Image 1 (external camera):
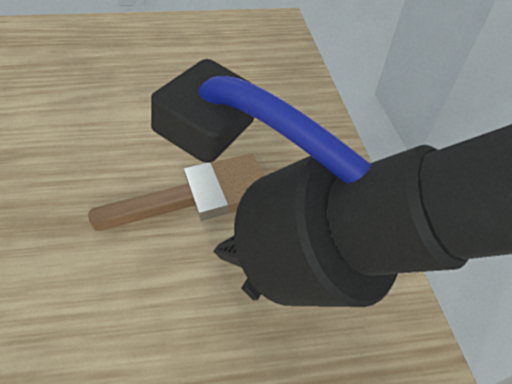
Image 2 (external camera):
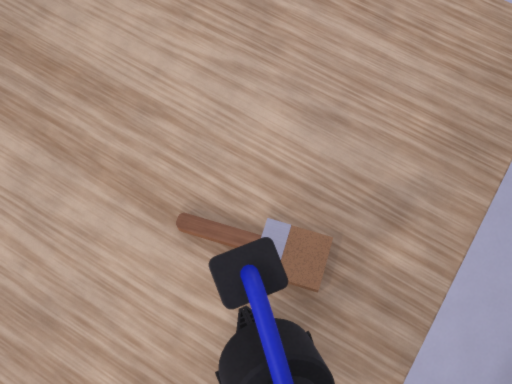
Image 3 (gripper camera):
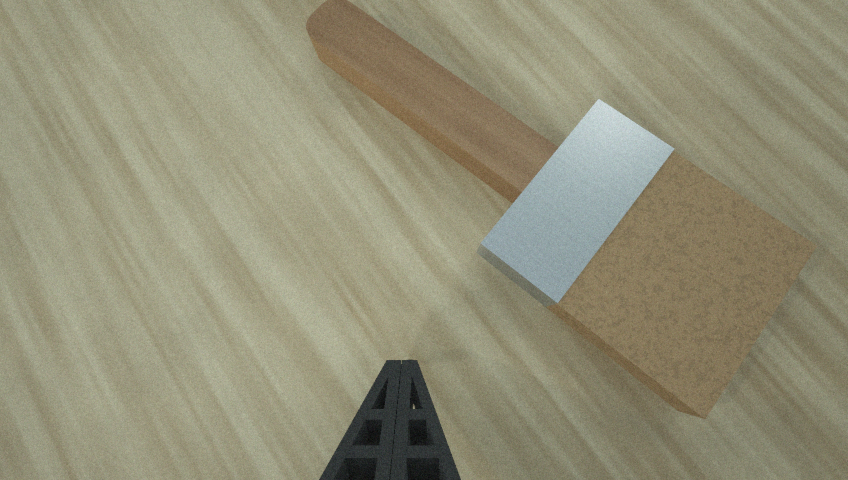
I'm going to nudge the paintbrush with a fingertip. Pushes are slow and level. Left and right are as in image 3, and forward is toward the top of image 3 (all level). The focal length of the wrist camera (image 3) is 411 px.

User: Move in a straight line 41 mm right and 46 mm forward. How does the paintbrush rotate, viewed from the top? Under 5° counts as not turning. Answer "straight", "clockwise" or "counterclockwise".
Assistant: straight

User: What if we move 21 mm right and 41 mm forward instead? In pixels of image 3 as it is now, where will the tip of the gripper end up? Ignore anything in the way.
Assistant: (476, 226)

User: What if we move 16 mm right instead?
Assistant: (460, 373)
